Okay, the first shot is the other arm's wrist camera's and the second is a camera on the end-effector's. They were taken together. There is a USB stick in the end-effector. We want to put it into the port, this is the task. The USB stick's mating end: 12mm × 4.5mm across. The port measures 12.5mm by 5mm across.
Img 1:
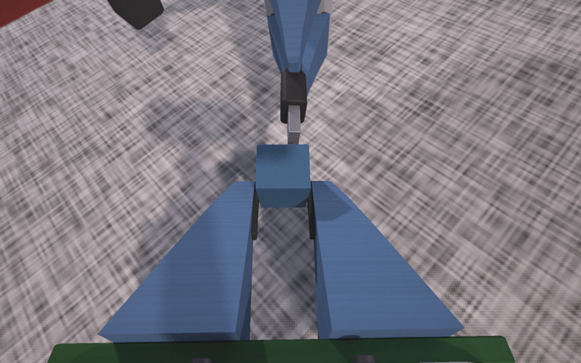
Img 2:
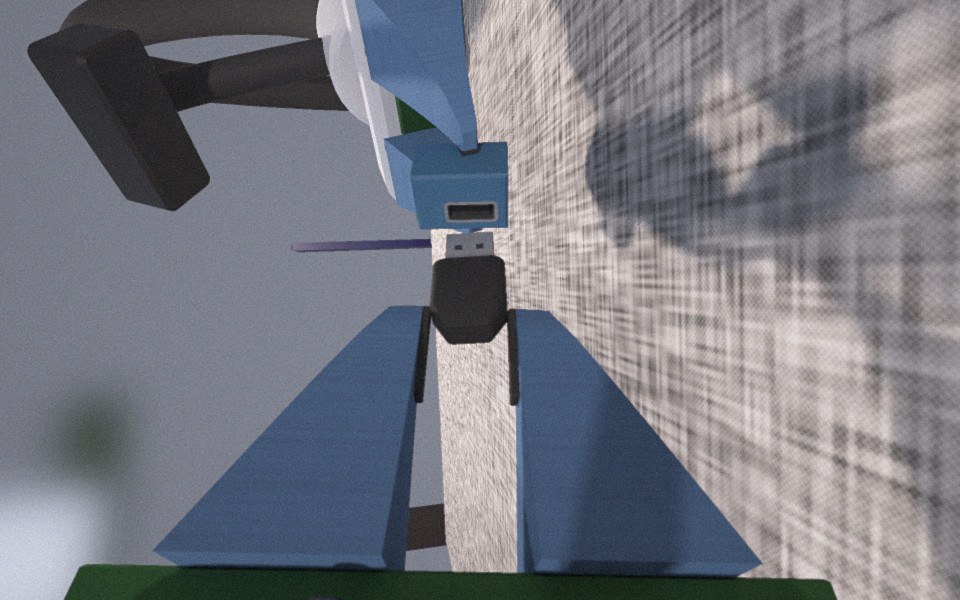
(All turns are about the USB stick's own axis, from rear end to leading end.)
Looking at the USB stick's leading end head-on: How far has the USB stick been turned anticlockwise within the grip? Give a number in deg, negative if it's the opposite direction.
-7

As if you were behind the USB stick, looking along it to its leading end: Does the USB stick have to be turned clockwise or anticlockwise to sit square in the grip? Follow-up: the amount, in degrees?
clockwise, 7°

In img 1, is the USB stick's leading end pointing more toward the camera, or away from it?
toward

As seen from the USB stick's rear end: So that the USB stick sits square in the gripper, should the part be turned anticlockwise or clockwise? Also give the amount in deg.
clockwise, 7°
